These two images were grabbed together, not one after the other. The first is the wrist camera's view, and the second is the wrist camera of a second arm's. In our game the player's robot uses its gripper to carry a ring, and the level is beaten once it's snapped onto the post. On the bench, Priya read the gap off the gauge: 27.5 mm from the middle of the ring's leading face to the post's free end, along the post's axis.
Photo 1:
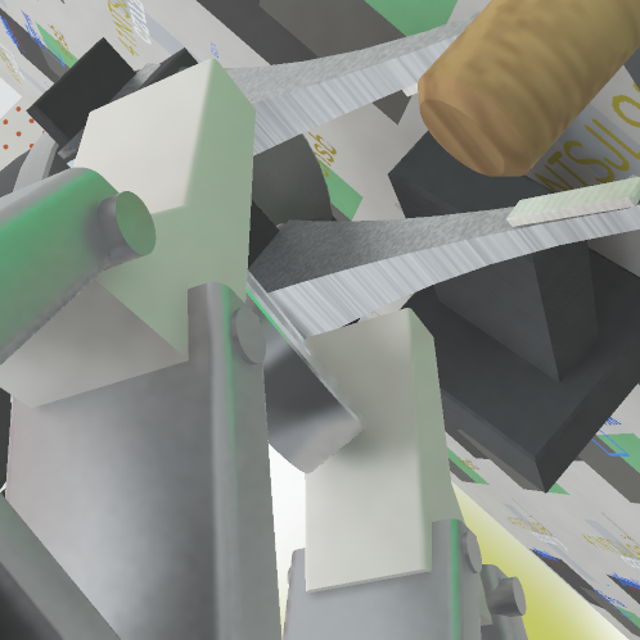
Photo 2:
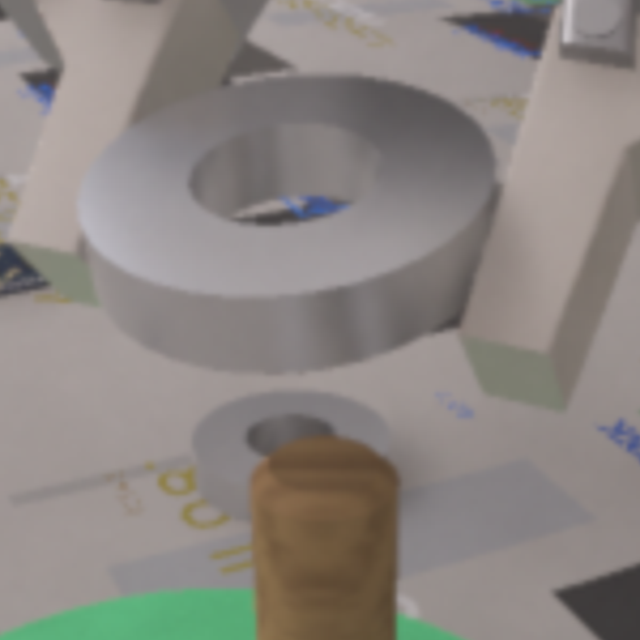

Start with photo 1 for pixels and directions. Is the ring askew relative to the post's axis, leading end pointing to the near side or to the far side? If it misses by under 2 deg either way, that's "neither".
Near side
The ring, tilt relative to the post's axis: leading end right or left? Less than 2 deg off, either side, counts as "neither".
Right
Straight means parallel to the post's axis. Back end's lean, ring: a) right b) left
b
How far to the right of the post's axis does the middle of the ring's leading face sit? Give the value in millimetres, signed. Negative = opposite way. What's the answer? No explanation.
-4.7
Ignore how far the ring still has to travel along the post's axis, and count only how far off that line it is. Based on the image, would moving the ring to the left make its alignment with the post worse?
Yes
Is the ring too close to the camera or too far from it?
Too far
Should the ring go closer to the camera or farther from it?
Closer
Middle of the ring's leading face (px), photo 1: [262, 295]
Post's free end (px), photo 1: [461, 138]
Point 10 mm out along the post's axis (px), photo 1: [403, 202]
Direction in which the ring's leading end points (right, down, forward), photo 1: [0.78, -0.63, -0.03]
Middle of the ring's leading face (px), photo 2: [294, 247]
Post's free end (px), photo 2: [324, 463]
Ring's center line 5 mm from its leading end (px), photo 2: [289, 202]
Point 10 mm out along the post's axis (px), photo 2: [323, 380]
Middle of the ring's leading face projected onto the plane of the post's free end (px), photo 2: [300, 497]
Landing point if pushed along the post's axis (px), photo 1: [419, 123]
